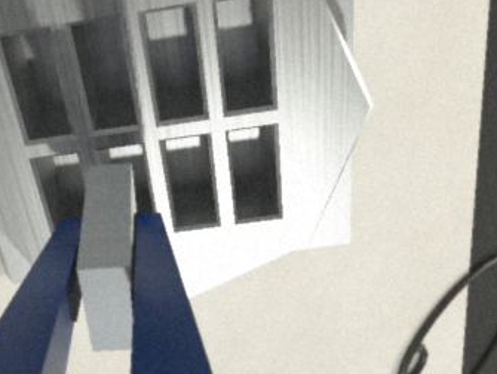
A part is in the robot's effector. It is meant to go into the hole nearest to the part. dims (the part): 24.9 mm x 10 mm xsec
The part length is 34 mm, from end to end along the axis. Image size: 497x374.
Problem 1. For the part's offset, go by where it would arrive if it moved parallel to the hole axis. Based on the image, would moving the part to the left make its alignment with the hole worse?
Yes

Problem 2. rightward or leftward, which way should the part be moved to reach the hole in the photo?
rightward

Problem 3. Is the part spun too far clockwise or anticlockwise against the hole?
clockwise

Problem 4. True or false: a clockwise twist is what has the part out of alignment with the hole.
True

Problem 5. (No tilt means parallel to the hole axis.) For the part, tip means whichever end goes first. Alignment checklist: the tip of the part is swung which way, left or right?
left

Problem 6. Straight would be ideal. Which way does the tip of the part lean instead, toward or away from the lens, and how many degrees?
Toward the lens, 7°

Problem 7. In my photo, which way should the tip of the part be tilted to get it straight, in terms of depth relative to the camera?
Away from the camera
